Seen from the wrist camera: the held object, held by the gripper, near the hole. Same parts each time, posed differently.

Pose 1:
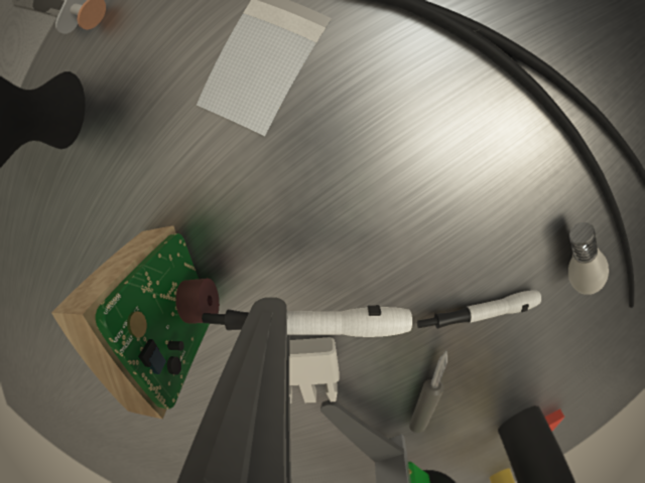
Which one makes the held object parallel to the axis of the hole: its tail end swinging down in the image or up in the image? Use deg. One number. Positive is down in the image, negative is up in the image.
-6
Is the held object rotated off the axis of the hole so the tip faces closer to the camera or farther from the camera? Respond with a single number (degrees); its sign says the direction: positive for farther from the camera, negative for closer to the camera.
-5
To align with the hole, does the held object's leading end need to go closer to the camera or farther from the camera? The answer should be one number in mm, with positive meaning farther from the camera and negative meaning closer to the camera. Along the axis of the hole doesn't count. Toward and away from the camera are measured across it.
+8.1

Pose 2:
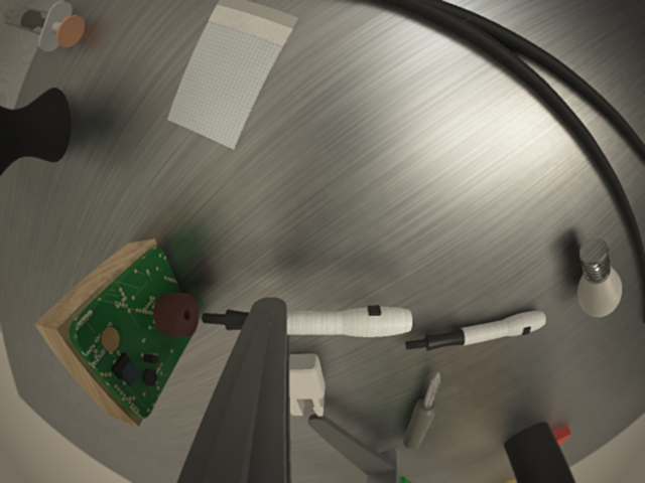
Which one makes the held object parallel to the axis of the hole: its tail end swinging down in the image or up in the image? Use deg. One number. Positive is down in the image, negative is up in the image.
-4
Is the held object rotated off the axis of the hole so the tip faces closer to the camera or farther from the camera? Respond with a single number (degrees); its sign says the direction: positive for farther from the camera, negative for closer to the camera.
-8
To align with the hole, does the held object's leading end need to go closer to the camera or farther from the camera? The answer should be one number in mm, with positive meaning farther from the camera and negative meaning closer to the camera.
+4.9

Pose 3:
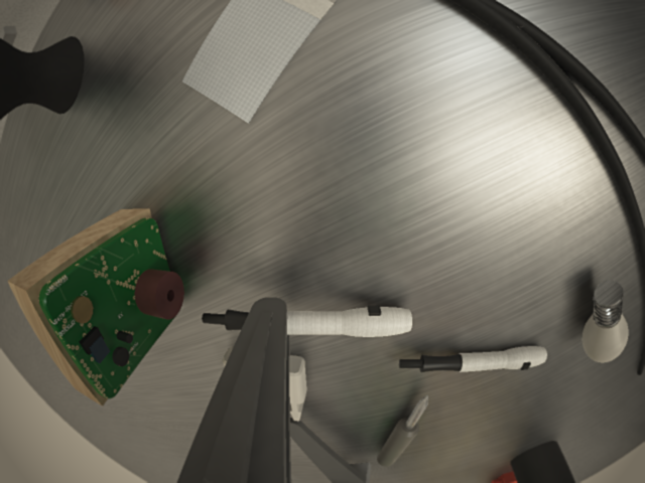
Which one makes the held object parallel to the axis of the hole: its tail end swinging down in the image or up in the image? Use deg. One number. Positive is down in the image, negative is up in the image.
+5
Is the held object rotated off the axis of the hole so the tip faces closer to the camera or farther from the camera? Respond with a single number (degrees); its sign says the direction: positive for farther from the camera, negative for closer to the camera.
-6
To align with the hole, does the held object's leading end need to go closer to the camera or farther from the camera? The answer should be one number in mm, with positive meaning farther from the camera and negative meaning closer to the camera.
-5.4

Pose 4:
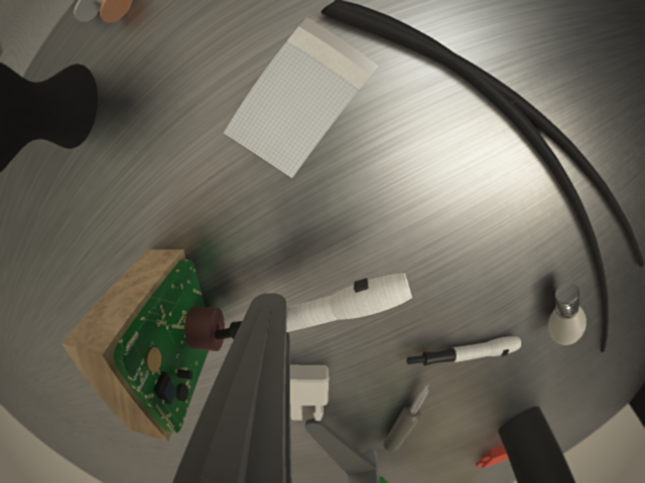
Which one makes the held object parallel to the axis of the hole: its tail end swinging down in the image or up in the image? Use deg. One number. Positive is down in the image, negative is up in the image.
+12
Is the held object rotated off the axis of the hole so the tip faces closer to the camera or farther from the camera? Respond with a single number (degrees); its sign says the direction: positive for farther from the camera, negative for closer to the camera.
+23
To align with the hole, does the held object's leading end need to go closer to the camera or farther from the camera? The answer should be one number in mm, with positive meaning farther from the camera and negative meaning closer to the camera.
+2.1

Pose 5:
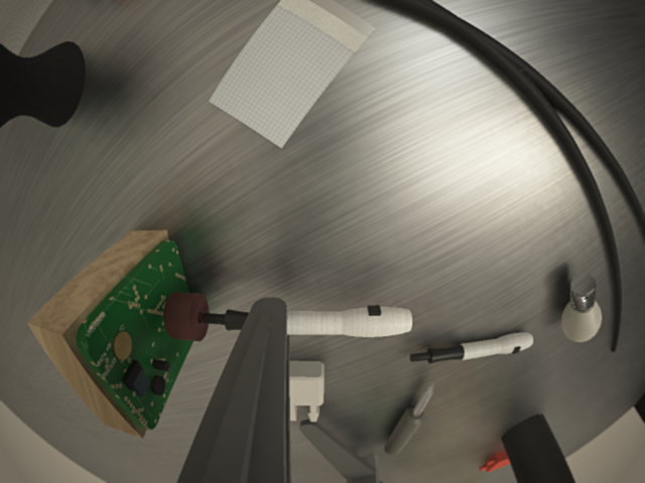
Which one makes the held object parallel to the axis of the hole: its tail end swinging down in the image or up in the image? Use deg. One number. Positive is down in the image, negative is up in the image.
0
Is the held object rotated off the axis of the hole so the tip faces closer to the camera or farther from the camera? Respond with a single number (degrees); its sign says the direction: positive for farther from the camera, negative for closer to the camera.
0
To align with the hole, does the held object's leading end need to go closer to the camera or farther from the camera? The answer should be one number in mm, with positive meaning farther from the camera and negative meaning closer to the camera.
0.0

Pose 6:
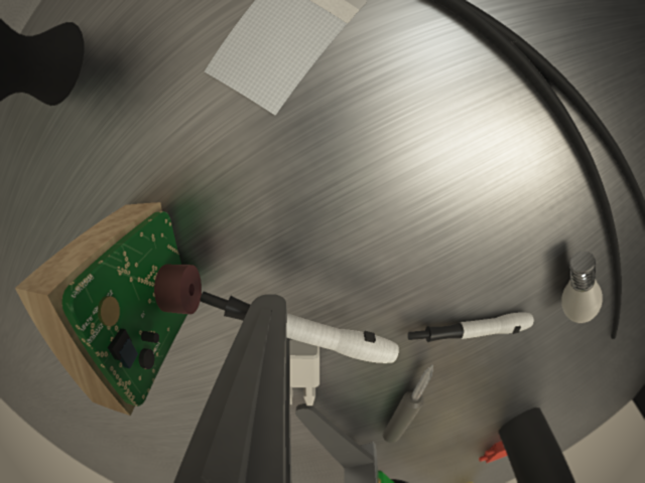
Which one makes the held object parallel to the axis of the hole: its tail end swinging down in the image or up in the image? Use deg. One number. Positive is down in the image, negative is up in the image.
-17
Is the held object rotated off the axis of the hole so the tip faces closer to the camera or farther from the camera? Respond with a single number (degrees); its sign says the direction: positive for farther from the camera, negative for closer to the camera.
-12
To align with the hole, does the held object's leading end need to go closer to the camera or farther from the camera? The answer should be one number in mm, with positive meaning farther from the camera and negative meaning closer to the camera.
+1.9
